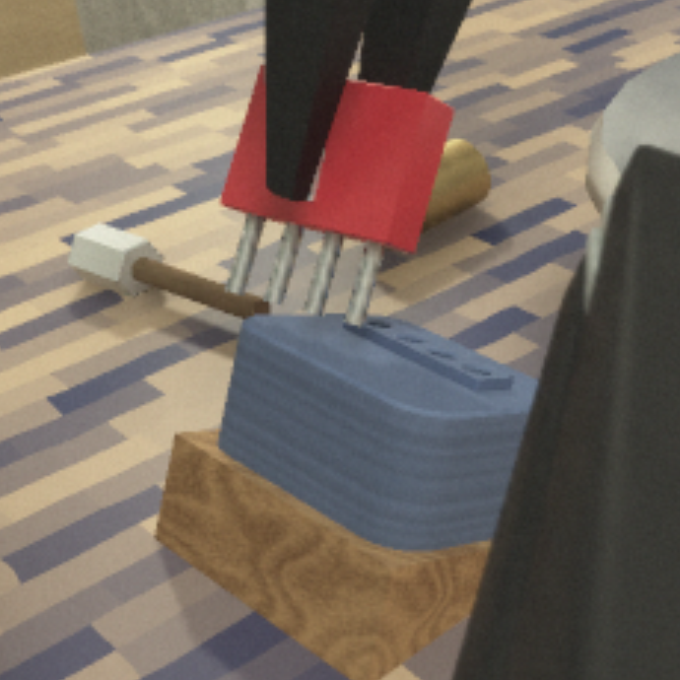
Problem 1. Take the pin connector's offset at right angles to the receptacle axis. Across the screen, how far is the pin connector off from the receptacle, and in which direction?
22.3 mm to the left
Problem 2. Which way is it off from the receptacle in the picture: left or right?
Left
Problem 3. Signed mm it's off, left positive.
22.3 mm
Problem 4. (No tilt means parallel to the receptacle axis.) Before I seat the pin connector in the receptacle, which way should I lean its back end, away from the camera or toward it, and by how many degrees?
Toward the camera, by 14 degrees.
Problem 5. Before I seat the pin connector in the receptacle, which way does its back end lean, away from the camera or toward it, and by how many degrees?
Away from the camera, by 14 degrees.
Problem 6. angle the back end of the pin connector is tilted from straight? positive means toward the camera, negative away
-14°
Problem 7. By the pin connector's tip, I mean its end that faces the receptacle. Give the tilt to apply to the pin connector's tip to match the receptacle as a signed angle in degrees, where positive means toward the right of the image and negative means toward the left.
+4°
